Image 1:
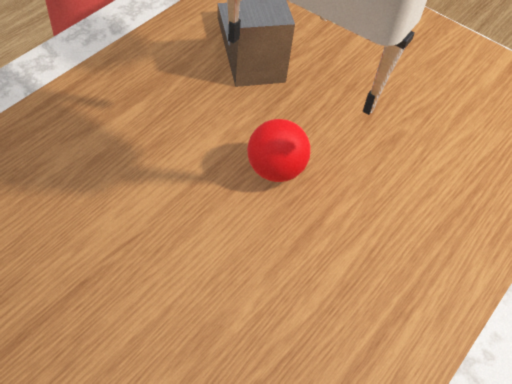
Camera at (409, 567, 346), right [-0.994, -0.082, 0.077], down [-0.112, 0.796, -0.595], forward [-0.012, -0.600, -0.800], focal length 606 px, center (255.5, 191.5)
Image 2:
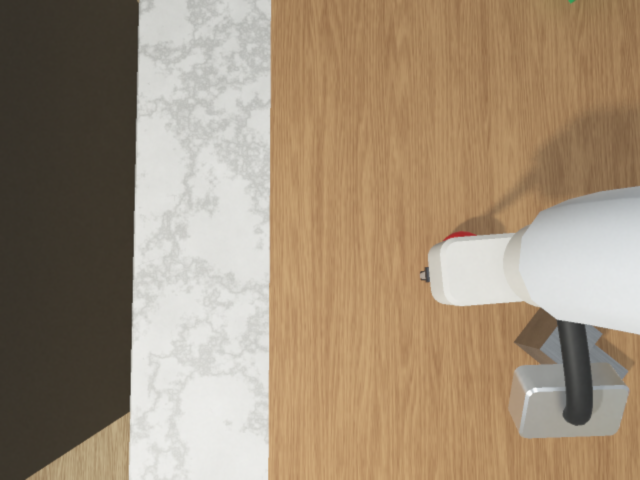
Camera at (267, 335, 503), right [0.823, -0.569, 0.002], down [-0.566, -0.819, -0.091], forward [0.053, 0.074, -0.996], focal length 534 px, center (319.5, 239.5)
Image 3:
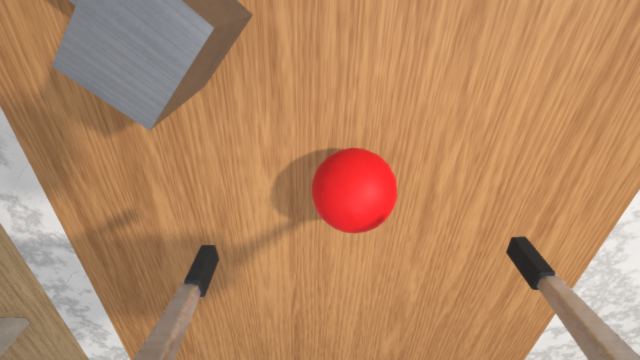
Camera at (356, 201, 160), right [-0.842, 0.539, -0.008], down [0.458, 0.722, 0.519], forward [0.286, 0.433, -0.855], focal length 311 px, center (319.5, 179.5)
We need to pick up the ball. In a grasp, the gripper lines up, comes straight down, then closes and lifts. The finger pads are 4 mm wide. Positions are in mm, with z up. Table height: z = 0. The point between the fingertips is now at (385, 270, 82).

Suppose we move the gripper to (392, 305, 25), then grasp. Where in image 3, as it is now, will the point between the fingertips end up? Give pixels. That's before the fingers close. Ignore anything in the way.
(369, 220)

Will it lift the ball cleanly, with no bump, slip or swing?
No

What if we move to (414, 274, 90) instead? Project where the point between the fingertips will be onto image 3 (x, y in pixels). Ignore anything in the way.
(296, 302)

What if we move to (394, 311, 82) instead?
(391, 319)

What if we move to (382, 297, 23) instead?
(378, 198)

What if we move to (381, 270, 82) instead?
(370, 243)

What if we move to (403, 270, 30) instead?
(317, 189)

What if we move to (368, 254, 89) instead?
(388, 205)
